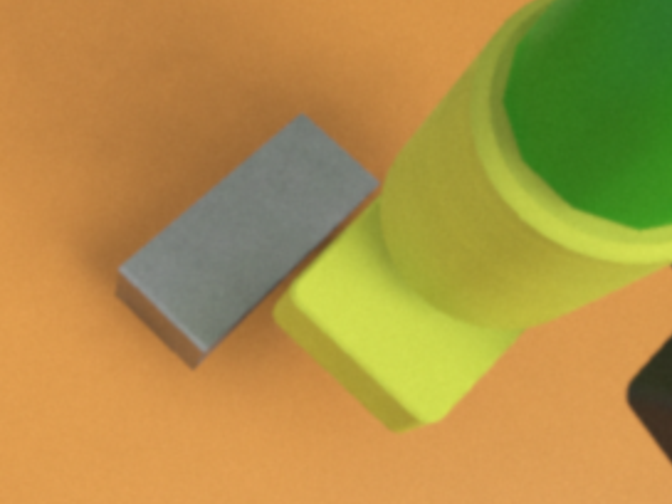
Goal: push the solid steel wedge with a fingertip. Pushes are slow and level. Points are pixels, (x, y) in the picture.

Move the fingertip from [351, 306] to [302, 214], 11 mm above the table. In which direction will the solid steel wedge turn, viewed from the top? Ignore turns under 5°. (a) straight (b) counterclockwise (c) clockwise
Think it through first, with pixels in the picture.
In the picture, it goes mostly up.
The center of mass is at [225, 257].
The push's line passes right of the center of mass.
Pushing up, right of the center of mass, turns it counterclockwise.
Answer: b
